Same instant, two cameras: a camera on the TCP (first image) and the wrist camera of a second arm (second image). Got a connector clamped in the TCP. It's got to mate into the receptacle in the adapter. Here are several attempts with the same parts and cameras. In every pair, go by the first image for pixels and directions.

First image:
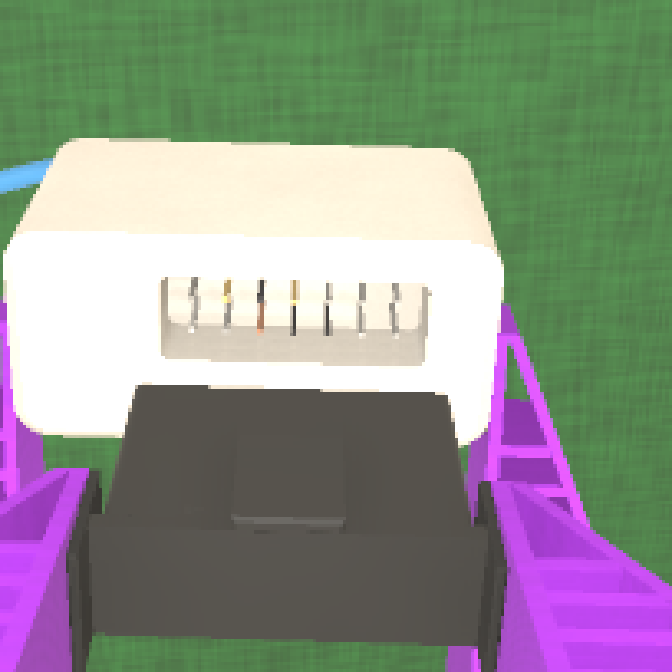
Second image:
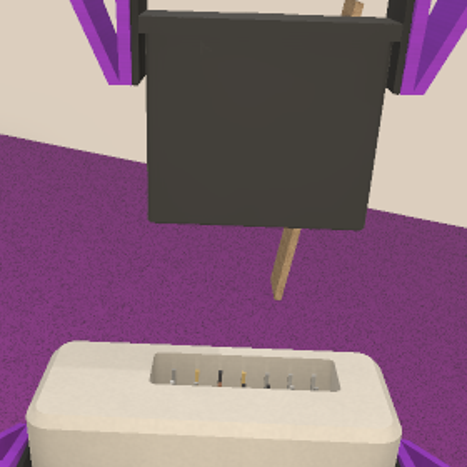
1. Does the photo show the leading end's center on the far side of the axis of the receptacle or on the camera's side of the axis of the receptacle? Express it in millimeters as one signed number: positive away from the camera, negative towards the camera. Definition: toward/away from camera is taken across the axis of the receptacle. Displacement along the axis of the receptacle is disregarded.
0.0

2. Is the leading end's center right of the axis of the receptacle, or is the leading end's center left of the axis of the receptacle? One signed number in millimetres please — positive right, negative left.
0.0

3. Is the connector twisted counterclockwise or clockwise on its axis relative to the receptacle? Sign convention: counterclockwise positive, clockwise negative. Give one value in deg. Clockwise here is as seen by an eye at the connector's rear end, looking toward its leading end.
0

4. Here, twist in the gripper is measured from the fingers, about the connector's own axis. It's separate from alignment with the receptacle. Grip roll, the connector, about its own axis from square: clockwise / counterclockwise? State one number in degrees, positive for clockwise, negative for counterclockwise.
0

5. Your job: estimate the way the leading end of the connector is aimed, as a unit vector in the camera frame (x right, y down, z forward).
[0.02, -0.47, 0.88]

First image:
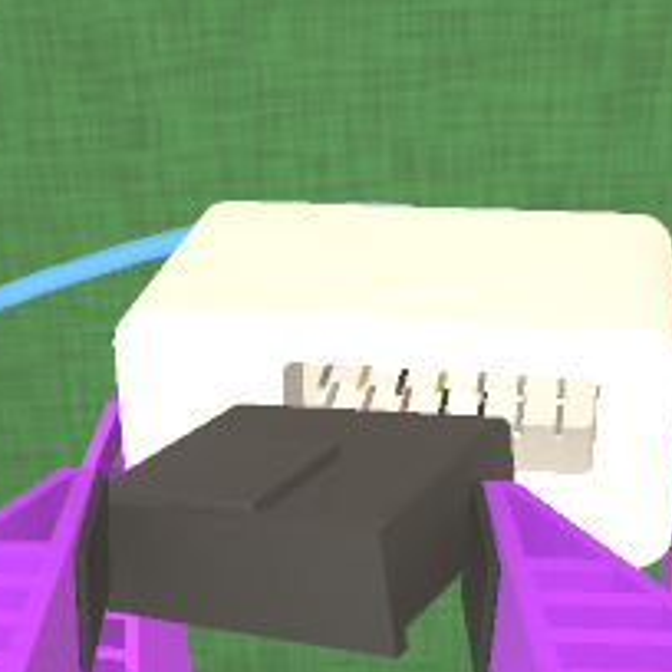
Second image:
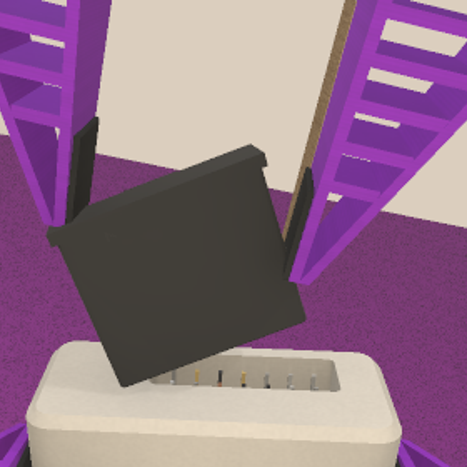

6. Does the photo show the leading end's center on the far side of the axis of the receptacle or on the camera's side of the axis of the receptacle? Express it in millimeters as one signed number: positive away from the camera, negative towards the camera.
3.2

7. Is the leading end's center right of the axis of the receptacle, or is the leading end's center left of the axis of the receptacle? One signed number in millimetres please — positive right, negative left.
-5.6

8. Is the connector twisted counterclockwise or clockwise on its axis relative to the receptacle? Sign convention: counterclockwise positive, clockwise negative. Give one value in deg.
10

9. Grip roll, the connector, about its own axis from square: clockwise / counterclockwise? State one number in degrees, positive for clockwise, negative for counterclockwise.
-12

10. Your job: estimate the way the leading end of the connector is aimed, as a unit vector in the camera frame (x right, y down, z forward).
[0.54, -0.34, 0.77]
